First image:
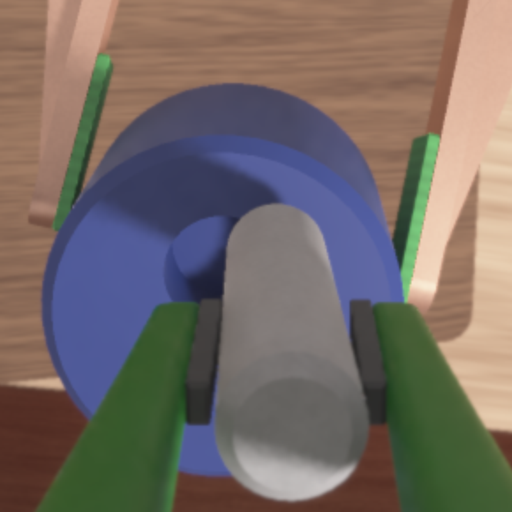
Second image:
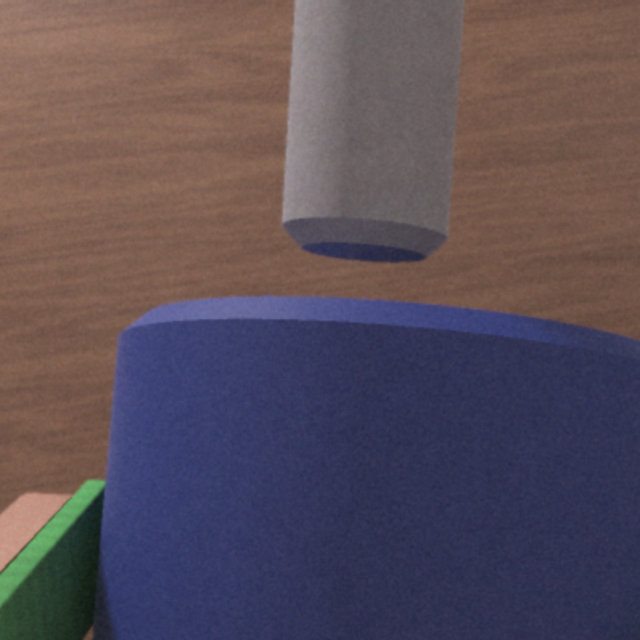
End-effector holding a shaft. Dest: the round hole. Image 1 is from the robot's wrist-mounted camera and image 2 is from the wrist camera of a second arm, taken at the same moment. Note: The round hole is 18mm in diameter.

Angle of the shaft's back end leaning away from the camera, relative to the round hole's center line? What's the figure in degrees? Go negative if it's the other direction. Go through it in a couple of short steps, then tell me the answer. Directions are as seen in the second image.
Leading end at (364, 253)
10 mm back along its center line: (371, 133)
If it were straight, that would be at (373, 136)
The difference has a component of 3.6 px closer to the camera
At about 4.09 px/mm, that's 3.6 / 4.09 = 0.9 mm
Its back end leans asin(0.9 / 10) = 5° that way, so its leading end points farther from the camera
Answer: -5
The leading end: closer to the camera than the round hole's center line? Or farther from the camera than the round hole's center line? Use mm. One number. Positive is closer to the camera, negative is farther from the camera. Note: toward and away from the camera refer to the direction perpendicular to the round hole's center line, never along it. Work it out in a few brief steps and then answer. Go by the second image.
The second image: leading end at (364, 253), round hole at (428, 341)
The first image: leading end at (275, 248), round hole at (223, 273)
Let g be the gap along the axis, d the offset away from the second image's camera, and s the offset to the right in the second image
s ≈ -6.4 mm
In the second image it looks 7.0 mm out along the axis: 0.99 g - 0.15 d = 7.0
In the first image it looks -4.4 mm out along the axis: 0.38 g + 0.92 d - 0.07 s = -4.4
Solving: g = 5.9 mm, d = -7.7 mm
Answer: 7.7
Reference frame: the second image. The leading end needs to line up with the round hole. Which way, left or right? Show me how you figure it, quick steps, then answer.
Leading end at (364, 253), round hole at (428, 341)
Gap along the axis ≈ 5.9 mm
Pushed straight in, it lands at (358, 321)
Its miss has a component of 71.9 px left
Scale that way ≈ 11.27 px/mm
Offset = 71.9 / 11.27 = 6.4 mm
Answer: right
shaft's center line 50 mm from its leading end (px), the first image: (289, 396)
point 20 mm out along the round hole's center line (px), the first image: (214, 331)
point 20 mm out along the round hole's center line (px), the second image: (446, 128)
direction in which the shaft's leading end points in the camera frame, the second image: [-0.07, 0.99, 0.08]
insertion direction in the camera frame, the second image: [-0.08, 1.00, -0.01]
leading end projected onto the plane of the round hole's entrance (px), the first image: (276, 234)
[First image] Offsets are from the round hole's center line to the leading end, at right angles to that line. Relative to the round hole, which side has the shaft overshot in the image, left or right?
Right
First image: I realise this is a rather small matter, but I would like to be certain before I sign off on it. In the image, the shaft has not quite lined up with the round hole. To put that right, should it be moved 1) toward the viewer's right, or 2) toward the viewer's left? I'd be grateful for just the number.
2
